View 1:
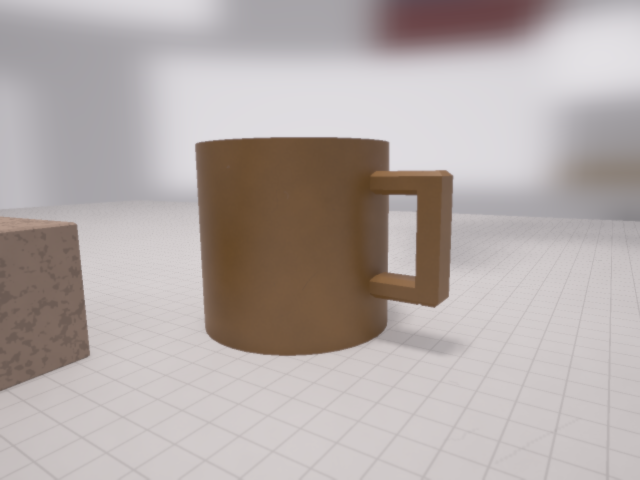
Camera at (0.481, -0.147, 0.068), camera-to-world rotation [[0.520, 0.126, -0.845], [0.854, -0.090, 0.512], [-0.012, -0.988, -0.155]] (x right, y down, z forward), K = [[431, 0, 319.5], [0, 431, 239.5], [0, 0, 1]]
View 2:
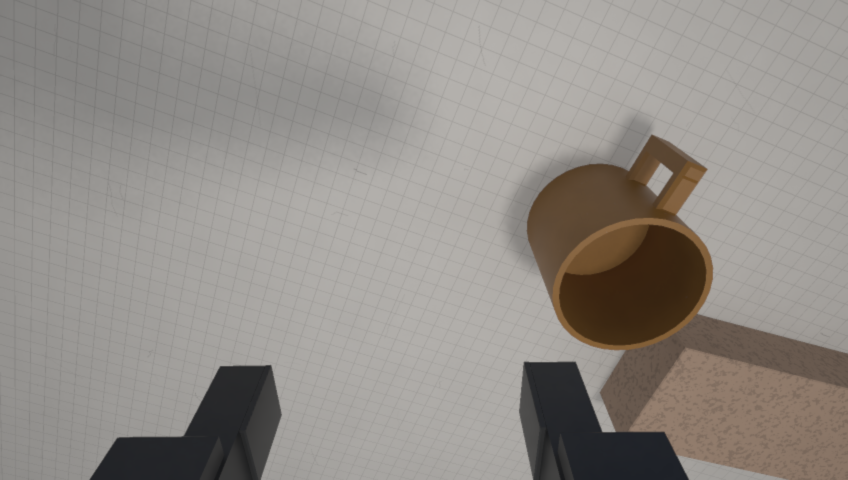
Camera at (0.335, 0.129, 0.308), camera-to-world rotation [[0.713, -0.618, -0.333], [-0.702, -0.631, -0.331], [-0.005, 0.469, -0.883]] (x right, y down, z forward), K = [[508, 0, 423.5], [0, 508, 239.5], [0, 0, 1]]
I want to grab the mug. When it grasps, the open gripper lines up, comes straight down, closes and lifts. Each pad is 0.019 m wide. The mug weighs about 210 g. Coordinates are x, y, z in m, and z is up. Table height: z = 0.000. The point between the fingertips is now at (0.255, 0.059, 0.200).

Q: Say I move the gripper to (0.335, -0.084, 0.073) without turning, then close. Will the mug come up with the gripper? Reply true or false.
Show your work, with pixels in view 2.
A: Open fingertips: (633, 285) and (762, 283)
Their height above the table: 0.073 m
Way in: clear.
The fingers overlap it by 0.007 m from their tips.
Width at the pads: 0.005 m
Once gripped, the pads press on it about 10° from head-on.
Weight: about 210 g
Center of mass: (609, 239), 0.038 m horizontally from the middle of where it's gripped
The pads can hold that.
Answer: true

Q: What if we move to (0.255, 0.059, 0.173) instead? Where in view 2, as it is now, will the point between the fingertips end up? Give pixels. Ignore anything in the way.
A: (402, 330)

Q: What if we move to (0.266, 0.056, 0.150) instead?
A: (431, 279)
